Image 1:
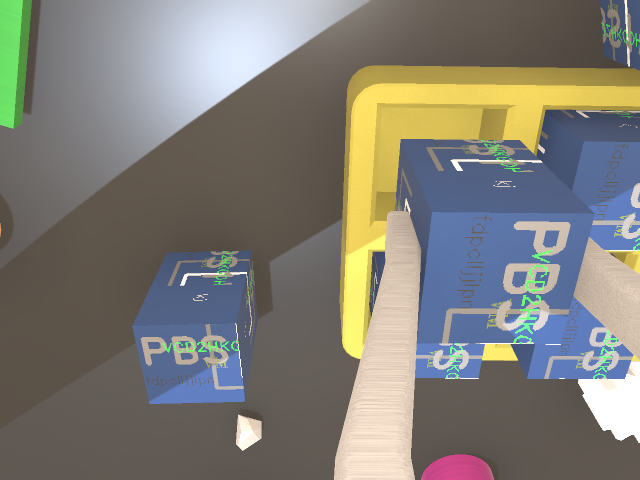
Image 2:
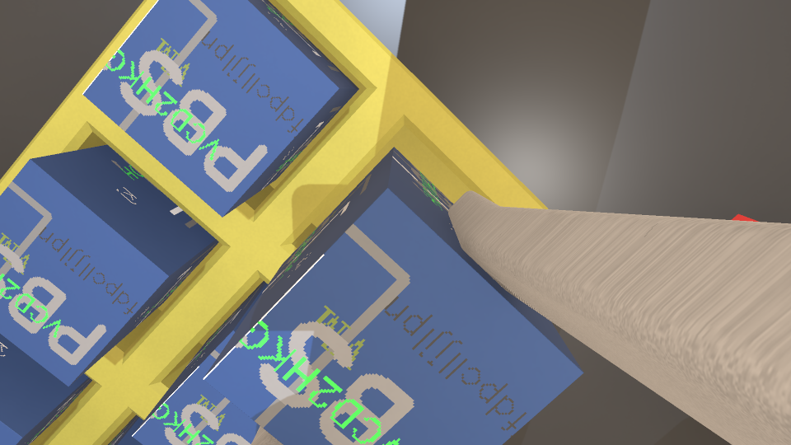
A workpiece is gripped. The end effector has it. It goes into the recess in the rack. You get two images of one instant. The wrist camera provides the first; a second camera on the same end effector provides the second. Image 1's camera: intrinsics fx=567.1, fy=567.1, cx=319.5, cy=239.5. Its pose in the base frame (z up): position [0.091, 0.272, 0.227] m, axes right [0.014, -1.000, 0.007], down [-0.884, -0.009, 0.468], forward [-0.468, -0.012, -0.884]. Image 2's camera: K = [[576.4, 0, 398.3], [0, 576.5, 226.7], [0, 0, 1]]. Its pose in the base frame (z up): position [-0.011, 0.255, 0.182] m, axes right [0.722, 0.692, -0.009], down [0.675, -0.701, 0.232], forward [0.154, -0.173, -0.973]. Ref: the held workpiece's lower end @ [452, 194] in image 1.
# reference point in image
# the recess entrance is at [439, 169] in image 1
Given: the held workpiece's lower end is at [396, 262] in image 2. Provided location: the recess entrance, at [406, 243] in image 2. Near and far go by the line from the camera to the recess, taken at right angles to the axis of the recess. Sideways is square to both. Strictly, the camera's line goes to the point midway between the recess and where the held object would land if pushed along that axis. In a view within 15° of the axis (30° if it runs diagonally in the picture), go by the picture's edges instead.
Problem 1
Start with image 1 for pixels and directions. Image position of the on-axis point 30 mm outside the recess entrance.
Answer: [457, 203]

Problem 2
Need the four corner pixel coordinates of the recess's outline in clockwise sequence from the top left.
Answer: [382, 108], [509, 110], [489, 224], [375, 223]

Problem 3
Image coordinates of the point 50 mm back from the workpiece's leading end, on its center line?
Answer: [493, 270]

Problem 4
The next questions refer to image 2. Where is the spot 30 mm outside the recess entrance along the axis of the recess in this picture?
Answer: [407, 279]

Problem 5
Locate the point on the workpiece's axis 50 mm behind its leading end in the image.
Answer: [393, 357]

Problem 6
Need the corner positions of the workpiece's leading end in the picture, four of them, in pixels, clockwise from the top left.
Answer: [394, 146], [511, 259], [399, 367], [282, 264]

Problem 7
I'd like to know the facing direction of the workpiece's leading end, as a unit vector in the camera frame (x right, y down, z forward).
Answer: [0.01, -0.23, 0.97]

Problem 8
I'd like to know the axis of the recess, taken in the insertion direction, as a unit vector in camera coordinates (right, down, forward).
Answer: [0.01, -0.23, 0.97]

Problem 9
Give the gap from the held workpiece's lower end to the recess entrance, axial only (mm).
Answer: 18.3 mm

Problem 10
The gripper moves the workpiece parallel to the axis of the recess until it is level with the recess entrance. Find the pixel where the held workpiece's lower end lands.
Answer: [397, 242]

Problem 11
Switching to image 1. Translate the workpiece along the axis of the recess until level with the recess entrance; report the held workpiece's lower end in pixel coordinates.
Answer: [442, 174]

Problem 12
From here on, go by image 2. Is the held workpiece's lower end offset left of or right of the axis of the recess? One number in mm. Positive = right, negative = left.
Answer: -2.4

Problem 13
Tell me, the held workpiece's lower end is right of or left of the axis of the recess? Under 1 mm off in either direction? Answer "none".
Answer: left

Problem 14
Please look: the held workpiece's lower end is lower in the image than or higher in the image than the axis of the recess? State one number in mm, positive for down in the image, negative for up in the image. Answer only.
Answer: -0.4

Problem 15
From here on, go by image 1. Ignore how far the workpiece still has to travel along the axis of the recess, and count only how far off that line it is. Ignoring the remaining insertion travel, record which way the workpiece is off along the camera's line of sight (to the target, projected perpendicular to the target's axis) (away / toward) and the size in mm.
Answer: Away, 2.4 mm

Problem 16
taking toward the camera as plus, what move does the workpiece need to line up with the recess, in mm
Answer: +2.4 mm
